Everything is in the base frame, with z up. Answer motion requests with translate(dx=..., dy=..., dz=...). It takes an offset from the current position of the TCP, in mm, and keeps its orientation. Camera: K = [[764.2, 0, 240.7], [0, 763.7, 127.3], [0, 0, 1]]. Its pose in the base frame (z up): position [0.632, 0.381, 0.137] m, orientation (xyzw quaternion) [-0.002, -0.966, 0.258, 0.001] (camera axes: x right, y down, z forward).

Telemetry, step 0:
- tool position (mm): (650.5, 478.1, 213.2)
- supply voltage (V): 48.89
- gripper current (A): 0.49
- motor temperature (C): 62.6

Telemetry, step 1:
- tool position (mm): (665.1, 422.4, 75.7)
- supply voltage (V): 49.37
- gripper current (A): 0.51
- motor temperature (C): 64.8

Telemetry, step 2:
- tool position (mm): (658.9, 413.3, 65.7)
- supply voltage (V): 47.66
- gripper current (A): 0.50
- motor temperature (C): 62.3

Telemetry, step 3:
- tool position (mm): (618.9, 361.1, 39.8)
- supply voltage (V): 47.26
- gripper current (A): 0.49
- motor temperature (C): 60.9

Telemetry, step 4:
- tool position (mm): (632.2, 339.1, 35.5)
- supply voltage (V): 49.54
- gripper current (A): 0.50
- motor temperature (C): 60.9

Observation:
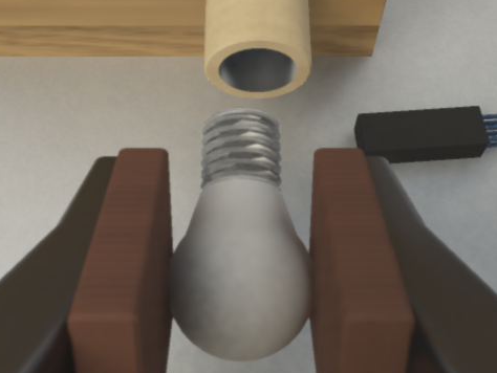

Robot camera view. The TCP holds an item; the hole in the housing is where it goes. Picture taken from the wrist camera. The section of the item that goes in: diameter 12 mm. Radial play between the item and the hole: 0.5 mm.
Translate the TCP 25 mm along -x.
translate(dx=-25.0, dy=0.0, dz=0.0)
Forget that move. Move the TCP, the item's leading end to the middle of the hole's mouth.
translate(dx=-2.8, dy=-12.5, dz=-3.8)
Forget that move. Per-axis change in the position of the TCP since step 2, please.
(-26.7, -74.2, -30.2)
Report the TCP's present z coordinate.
35.5
